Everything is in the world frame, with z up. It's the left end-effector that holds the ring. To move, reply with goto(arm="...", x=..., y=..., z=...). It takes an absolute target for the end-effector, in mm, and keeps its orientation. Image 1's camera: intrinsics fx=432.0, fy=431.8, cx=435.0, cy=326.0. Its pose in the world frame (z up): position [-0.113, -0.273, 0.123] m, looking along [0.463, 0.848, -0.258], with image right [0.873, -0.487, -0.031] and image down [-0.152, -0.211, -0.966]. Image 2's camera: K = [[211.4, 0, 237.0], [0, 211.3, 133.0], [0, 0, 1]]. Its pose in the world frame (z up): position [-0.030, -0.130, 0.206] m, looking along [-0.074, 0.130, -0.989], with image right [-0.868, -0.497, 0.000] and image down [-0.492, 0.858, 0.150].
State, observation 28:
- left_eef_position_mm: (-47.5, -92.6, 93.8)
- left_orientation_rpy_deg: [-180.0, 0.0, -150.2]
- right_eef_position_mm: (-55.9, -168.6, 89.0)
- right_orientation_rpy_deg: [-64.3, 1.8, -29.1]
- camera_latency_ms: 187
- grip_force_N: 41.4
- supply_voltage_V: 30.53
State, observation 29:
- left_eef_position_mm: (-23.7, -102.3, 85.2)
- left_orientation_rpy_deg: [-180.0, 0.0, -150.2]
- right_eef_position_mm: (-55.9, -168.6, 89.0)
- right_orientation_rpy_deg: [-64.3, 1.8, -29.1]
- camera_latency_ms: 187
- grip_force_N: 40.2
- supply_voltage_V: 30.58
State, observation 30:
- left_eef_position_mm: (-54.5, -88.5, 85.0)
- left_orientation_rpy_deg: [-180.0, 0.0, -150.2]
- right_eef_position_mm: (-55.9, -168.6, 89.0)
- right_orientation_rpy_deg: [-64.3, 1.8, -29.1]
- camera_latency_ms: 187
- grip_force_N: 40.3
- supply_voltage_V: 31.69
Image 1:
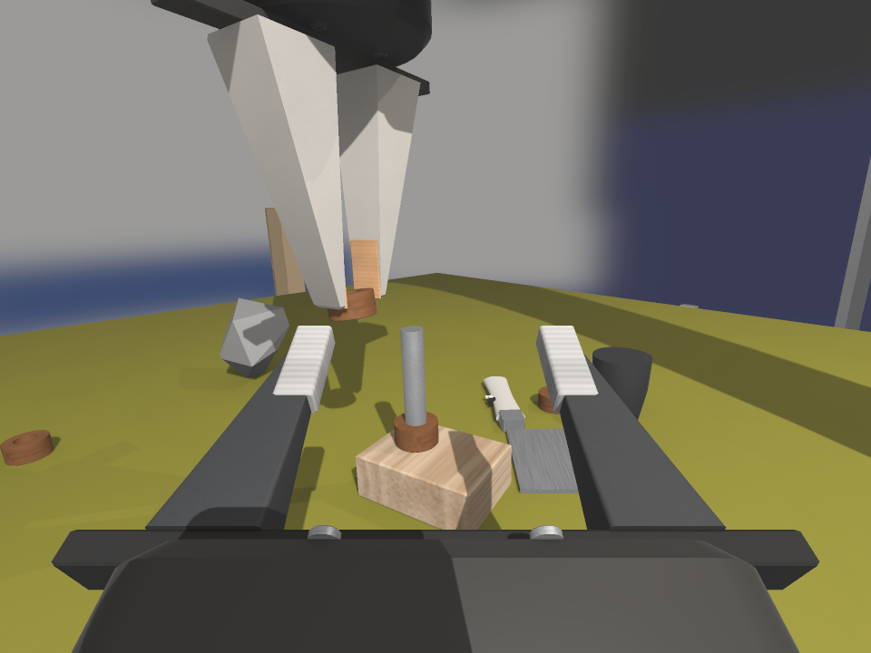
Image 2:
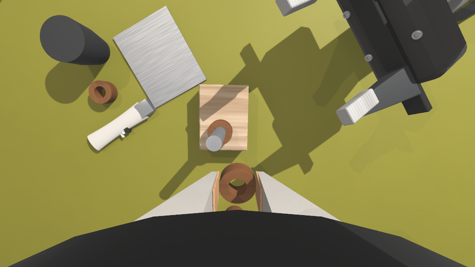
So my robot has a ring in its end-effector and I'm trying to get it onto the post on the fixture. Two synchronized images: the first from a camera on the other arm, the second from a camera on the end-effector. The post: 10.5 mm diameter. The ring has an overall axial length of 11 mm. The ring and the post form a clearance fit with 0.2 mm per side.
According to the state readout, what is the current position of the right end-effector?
(-55.9, -168.6, 89.0)
